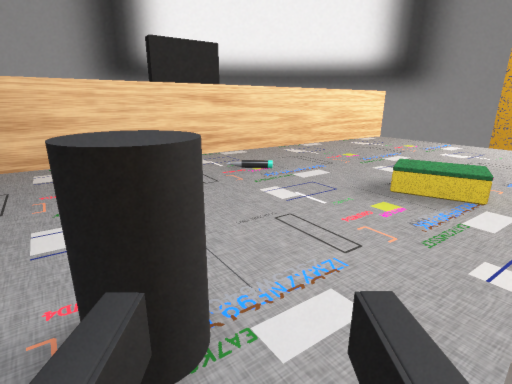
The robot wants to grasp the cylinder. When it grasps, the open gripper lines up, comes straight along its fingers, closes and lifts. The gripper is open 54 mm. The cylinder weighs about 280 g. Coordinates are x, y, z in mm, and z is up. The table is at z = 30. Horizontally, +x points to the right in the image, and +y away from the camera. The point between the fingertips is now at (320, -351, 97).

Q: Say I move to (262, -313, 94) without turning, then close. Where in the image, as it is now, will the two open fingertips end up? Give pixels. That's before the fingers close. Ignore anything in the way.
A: (31, 259) and (171, 258)

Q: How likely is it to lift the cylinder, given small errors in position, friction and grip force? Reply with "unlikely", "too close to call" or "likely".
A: unlikely

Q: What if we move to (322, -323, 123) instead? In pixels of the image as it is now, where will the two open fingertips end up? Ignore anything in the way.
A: (174, 196) and (338, 196)

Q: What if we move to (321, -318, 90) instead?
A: (182, 276) and (325, 275)

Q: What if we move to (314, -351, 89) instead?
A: (130, 346) and (327, 344)

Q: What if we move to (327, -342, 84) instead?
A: (185, 337) and (360, 336)
